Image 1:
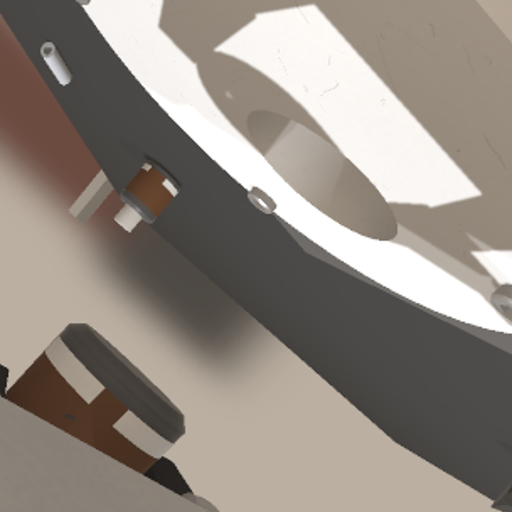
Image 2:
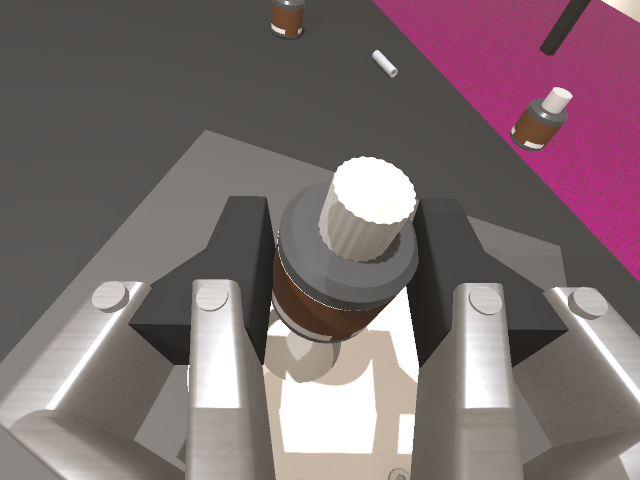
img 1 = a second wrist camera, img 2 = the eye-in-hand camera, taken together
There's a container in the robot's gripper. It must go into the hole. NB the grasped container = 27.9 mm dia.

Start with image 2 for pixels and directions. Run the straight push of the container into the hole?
Not yet. Tilt the container's back end 3 degrees left and 3 degrees away from the camera, pivoting on its leading end. Shift the container 2.3 mm left and 2.4 mm away from the camera. Then slide it straight in.
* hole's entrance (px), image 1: (318, 177)
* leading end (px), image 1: (134, 369)
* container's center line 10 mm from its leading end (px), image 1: (95, 409)
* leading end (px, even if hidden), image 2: (322, 291)
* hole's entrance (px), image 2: (299, 338)
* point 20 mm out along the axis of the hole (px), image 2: (306, 316)
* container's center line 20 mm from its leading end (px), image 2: (341, 254)
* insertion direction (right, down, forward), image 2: [-0.16, 0.58, 0.80]
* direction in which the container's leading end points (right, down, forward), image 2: [-0.20, 0.52, 0.83]
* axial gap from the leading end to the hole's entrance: 42.4 mm
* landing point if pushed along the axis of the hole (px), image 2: (303, 347)
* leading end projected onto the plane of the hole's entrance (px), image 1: (319, 170)
